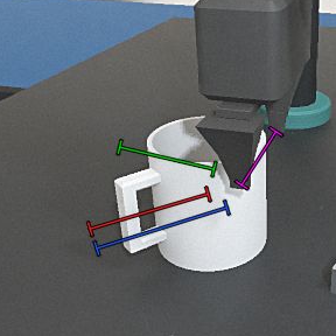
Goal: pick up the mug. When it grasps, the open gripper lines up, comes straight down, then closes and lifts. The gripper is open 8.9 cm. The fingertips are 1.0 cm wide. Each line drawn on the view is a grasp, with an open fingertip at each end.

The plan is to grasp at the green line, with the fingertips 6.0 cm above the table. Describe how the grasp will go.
It's held firmly, and lifts cleanly.
